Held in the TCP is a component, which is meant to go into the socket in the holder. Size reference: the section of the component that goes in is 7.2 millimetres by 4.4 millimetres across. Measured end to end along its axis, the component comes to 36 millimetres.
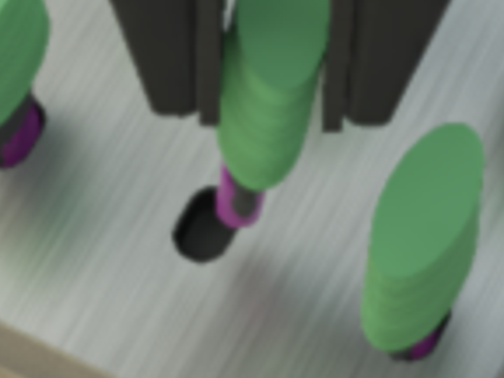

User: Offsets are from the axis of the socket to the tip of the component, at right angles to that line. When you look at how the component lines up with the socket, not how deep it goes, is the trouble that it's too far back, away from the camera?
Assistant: No
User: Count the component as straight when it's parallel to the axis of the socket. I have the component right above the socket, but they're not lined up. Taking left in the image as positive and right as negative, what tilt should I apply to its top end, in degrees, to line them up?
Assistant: 8°
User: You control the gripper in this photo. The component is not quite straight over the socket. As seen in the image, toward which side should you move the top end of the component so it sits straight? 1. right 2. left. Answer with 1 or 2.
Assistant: 2
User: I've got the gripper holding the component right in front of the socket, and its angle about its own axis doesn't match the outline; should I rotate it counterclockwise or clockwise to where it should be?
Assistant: Rotate it 25° clockwise.
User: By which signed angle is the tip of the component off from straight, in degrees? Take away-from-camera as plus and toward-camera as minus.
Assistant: -2°
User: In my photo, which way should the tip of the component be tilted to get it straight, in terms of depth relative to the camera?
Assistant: Away from the camera
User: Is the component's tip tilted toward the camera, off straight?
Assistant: Yes.
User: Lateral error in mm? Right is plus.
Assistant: 3.4 mm
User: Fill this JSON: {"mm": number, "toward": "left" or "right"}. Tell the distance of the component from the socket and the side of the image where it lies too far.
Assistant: {"mm": 3.4, "toward": "right"}
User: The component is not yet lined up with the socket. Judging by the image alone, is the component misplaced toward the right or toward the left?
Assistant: Toward the right
